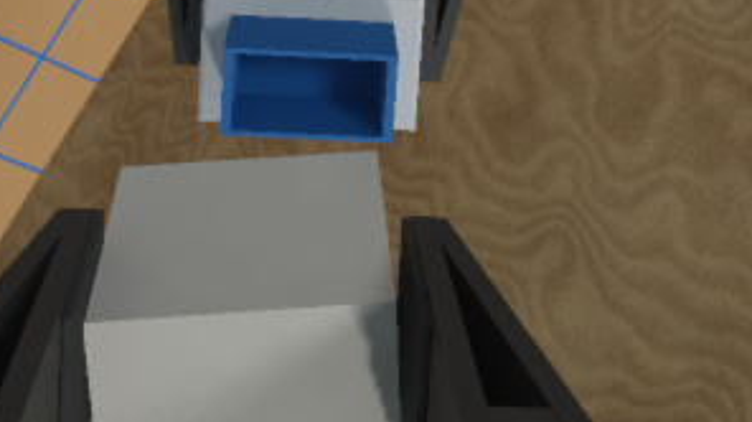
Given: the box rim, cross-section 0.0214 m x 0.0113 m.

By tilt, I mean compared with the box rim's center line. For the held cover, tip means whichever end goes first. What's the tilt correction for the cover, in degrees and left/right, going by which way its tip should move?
2° right
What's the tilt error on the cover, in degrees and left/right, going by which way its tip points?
2° left
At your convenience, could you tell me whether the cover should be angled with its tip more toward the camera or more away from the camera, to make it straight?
Away
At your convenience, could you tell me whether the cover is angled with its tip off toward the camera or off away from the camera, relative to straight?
Toward
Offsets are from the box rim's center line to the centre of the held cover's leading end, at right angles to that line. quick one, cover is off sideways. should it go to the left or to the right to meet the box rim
to the right
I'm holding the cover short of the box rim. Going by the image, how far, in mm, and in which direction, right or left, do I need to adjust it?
5 mm, right
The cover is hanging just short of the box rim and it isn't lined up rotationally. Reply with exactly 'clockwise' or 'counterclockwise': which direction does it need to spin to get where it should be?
clockwise
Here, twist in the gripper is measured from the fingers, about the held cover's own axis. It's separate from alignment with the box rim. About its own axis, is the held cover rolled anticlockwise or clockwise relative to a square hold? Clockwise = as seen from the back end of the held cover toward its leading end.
anticlockwise
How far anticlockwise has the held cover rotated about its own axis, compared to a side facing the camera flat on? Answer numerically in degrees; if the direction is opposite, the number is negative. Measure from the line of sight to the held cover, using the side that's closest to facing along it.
+6
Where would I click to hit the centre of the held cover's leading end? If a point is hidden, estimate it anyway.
[254, 223]
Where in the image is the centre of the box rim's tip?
[308, 95]
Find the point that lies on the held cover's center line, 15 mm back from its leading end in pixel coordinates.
[248, 333]
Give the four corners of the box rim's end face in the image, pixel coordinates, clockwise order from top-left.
[223, 47], [398, 56], [392, 143], [219, 135]
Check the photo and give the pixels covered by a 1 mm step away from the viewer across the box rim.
7.7
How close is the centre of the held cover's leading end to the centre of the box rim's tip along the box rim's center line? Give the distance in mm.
29 mm
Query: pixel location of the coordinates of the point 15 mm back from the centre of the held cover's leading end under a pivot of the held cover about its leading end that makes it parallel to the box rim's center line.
[243, 320]
